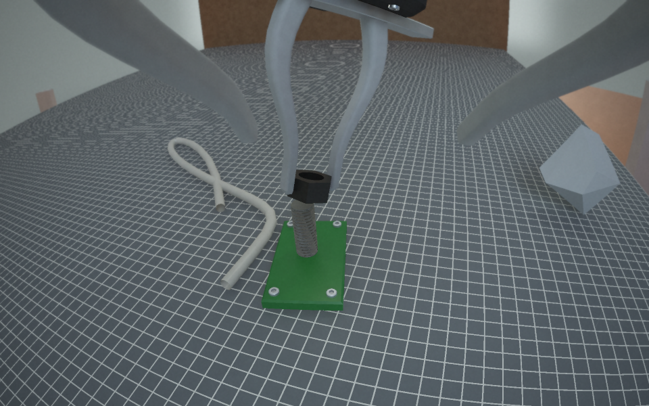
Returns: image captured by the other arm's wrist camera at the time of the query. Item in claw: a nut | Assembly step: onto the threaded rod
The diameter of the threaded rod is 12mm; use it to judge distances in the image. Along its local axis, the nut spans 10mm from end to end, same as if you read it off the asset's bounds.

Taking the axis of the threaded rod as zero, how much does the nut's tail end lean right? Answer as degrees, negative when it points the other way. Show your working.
Lower end at (308, 196)
10 mm back along its center line: (311, 176)
If it were straight, that would be at (306, 177)
The difference has a component of 4.7 px right
At about 2.11 px/mm, that's 4.7 / 2.11 = 2.2 mm
Its tail end leans asin(2.2 / 10) = 13° that way, so its lower end points left
Answer: +13

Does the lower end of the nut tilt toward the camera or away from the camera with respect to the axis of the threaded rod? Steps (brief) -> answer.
If it were straight, the nut would be seen about 60° from end-on
It's seen about 70° from end-on
Its tail end leans 70 - 60 = 10° away from the camera, so its lower end points toward the camera
Answer: Toward

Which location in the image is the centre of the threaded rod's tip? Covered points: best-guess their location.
(302, 203)

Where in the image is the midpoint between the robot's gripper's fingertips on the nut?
(309, 190)

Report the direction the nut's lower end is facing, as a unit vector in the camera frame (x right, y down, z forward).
[-0.15, 0.92, 0.35]

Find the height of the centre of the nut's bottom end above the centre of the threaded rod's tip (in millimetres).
4.5

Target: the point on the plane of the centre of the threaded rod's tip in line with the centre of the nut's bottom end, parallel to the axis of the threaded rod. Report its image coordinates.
(309, 203)

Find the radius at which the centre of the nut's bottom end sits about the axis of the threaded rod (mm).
3.4
